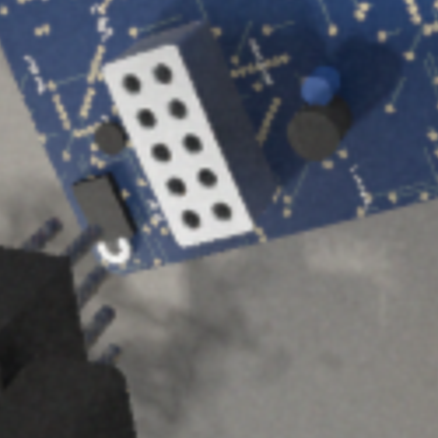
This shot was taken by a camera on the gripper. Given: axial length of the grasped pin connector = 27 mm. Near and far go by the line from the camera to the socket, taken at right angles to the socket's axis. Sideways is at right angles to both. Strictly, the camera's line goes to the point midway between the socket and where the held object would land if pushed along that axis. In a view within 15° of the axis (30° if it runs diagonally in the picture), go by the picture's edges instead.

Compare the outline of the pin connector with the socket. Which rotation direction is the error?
Clockwise
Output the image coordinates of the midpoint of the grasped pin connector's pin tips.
(88, 309)
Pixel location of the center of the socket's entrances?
(176, 149)
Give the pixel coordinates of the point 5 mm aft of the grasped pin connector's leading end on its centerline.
(68, 332)
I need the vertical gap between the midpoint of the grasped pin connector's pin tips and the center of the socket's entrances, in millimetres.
33.3 mm
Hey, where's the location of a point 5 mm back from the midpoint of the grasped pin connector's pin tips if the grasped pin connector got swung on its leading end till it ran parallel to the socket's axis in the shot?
(68, 332)
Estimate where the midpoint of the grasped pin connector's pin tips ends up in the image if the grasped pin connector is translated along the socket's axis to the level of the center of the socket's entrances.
(194, 188)
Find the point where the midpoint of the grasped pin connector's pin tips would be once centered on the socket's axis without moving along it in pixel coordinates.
(63, 263)
